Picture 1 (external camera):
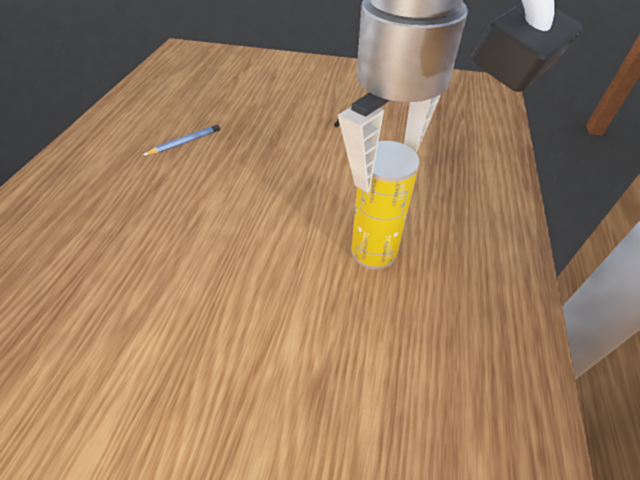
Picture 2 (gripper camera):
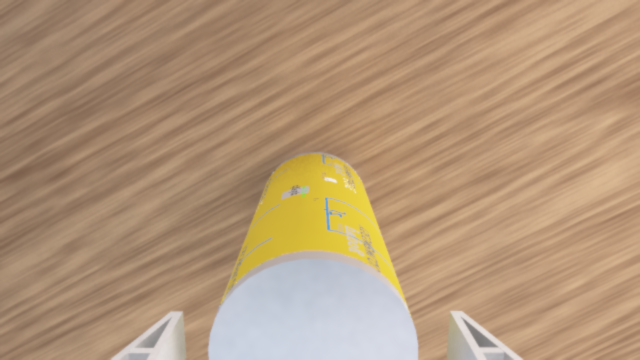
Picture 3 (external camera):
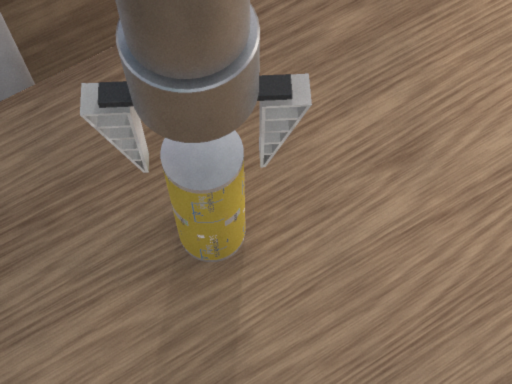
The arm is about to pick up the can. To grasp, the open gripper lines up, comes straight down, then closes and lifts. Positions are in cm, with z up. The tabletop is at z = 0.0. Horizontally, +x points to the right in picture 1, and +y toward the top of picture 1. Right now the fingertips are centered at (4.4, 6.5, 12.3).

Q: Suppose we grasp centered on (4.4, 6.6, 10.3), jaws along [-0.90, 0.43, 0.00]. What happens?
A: It's held firmly, and lifts cleanly.
